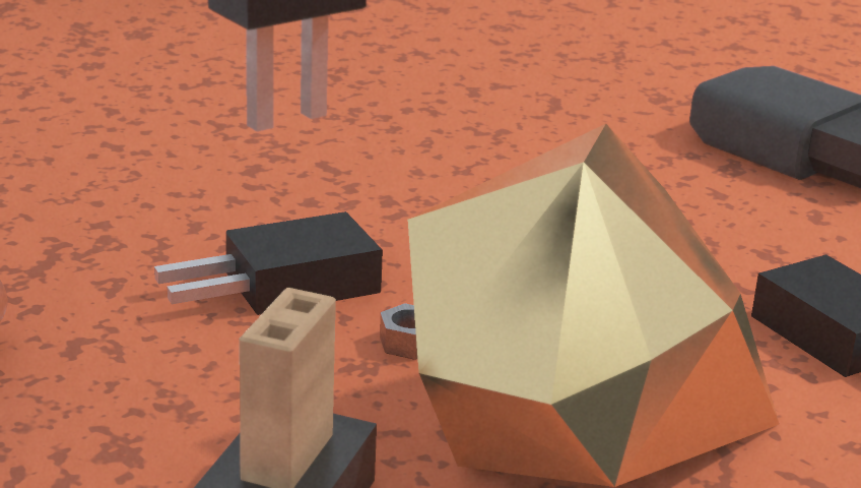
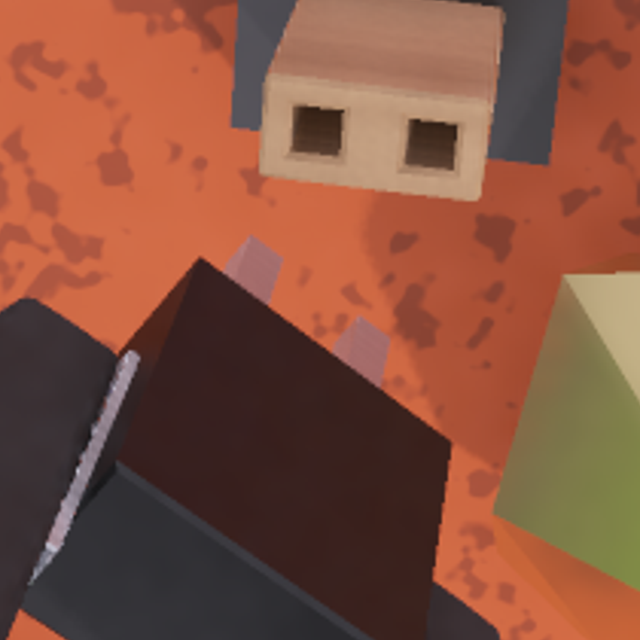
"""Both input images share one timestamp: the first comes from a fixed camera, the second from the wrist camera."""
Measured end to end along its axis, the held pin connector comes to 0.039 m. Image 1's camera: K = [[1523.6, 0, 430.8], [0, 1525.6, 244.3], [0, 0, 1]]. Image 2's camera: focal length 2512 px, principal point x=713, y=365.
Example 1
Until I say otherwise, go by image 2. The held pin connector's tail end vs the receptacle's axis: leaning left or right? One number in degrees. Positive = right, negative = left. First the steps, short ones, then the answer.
Leading end at x=309, y=301
30 mm back along its center line: x=238, y=543
If it were straight, that would be at x=238, y=543
The difference has a component of 0.0 px right
At about 20.78 px/mm, that's 0.0 / 20.78 = 0.0 mm
Its tail end leans asin(0.0 / 30) = 0° that way
=> 0
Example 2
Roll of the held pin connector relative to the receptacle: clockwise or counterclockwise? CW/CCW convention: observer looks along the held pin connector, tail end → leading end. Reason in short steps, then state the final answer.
Across its leading end, its midline runs from x=238, y=248 to x=378, y=352
Matched to the receptacle, that would run from x=221, y=291 to x=396, y=311
So it's rolled about 33° clockwise
=> Clockwise
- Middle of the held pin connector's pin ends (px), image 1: x=287, y=120
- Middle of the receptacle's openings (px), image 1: x=288, y=316
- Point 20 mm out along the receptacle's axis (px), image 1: x=289, y=181
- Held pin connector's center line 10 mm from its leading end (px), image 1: x=287, y=44
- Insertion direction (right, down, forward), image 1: [-0.05, 0.89, 0.45]
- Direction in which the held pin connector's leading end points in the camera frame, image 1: [-0.05, 0.89, 0.45]
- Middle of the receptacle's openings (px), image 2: x=373, y=139
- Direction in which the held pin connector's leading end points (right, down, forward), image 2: [-0.03, -0.42, 0.91]
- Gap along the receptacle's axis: 28.9 mm
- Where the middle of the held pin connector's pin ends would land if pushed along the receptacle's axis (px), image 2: x=356, y=138
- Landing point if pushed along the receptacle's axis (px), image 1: x=285, y=320
